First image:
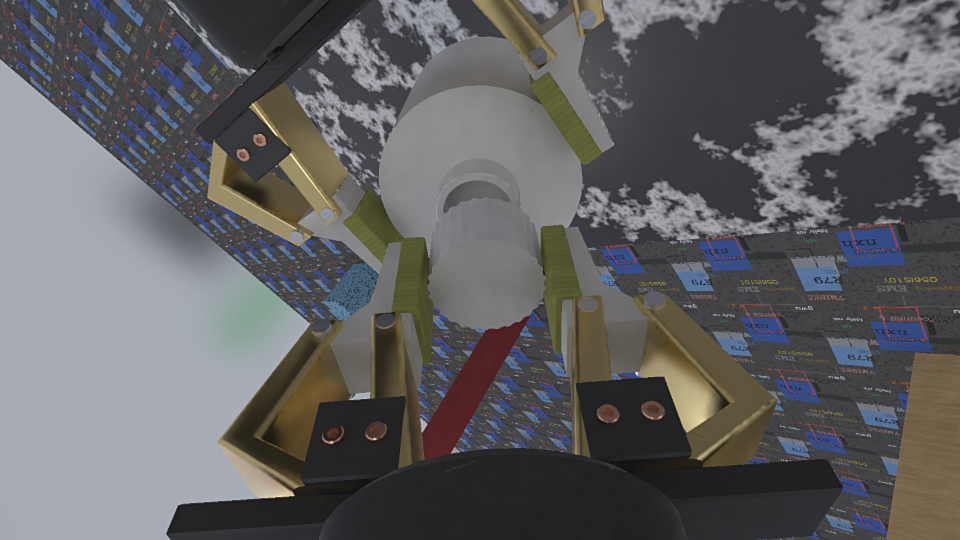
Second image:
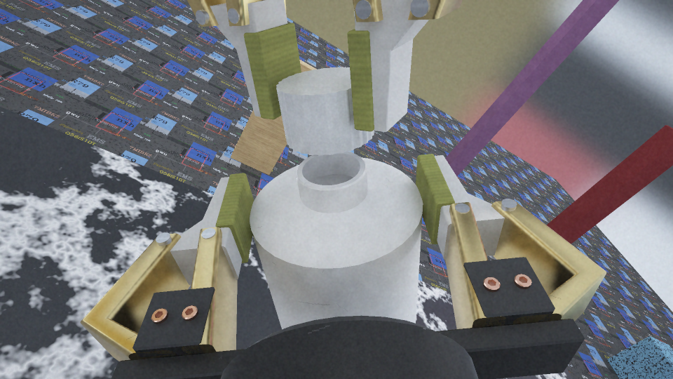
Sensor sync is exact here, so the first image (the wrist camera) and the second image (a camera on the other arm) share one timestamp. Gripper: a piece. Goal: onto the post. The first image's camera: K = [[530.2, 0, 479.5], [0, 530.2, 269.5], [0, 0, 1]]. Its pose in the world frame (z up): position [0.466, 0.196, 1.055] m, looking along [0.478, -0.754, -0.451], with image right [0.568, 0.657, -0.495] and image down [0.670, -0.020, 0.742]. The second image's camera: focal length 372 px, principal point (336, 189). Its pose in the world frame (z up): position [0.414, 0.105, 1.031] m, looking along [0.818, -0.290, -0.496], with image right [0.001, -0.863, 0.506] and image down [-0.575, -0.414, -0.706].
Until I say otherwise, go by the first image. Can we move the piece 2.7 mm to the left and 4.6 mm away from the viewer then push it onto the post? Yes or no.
No. That move goes the wrong way. Tilt the piece's back end 3.8° to the left and 3.5° toward the viewer, pivoting on its leading end. Move the piece 2.7 mm to the left and 4.6 mm toward the viewer. Then guide it straight on.
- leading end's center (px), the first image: (484, 243)
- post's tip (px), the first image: (478, 212)
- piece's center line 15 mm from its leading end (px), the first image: (486, 274)
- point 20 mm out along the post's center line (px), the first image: (475, 246)
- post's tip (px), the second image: (331, 167)
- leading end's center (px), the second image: (330, 135)
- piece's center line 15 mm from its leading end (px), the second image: (325, 96)
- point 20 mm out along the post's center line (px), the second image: (325, 119)
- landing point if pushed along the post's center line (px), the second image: (333, 160)
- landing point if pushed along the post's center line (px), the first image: (485, 225)
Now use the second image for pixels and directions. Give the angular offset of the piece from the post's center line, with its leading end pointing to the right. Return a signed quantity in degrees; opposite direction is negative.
0.4
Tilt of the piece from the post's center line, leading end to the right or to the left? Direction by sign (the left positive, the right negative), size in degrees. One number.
-0.4
